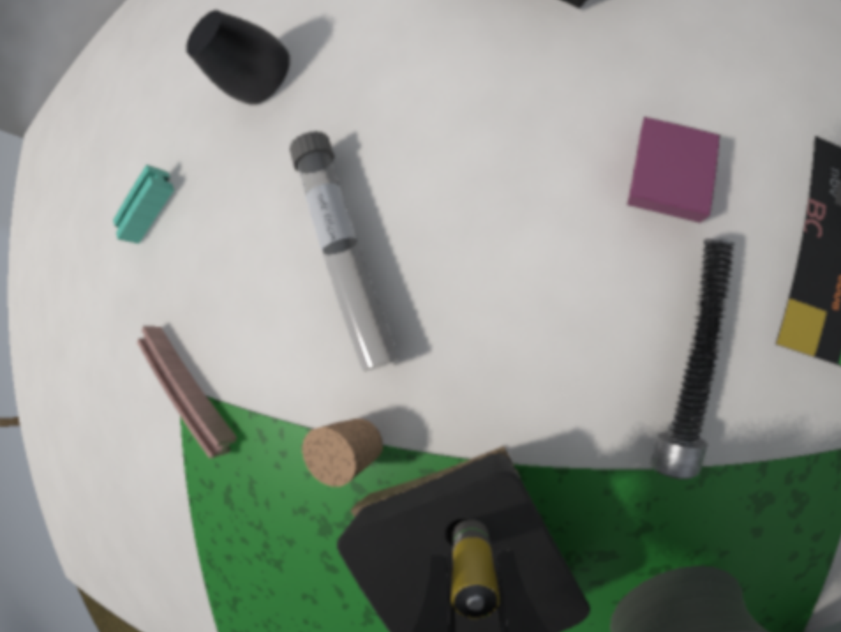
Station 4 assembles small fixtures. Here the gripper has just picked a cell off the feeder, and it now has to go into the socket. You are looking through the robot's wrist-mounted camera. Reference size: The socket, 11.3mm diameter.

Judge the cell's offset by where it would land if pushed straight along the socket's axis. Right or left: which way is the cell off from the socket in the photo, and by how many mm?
Right, 3 mm
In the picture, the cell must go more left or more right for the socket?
More left
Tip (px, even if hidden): x=470, y=533
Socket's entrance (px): x=462, y=534
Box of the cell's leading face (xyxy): [454, 519, 487, 547]
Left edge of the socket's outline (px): x=444, y=534
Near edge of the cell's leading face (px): x=470, y=519
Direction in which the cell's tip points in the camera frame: [0.00, 0.32, 0.95]
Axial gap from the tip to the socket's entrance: 0 mm
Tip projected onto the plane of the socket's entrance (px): x=470, y=533
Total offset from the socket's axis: 3 mm
